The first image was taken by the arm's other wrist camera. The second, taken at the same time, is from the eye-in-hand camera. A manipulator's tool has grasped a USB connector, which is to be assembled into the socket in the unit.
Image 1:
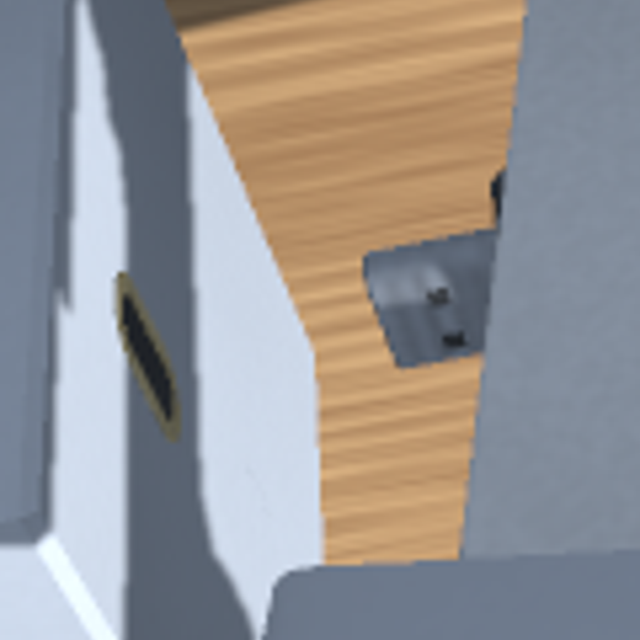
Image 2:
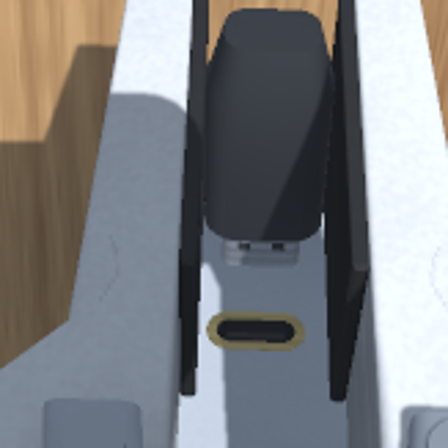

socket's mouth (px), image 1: [148, 358]
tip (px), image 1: [380, 312]
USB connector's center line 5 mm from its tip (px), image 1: [477, 293]
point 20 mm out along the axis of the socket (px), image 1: [535, 280]
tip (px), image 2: [259, 259]
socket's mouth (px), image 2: [255, 330]
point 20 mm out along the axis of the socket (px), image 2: [262, 206]
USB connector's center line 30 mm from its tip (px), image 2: [272, 41]
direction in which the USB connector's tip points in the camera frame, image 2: [-0.02, 0.80, 0.61]
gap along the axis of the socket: 12 mm
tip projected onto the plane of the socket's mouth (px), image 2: [255, 331]
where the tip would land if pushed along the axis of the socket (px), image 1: [148, 359]
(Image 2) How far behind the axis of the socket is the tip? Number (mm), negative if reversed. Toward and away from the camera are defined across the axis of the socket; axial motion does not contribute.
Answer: 0
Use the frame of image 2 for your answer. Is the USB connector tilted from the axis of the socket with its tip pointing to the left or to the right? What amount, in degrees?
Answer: 0°
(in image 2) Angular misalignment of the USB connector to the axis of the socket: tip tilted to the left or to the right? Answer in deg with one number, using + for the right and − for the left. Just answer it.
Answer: 0
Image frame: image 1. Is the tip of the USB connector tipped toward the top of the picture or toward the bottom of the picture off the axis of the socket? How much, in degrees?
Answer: 0°
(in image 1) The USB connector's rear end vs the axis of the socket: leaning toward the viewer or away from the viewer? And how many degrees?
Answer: 0°
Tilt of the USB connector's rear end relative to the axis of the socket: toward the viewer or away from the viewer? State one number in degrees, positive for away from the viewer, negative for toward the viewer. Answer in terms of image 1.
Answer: 0
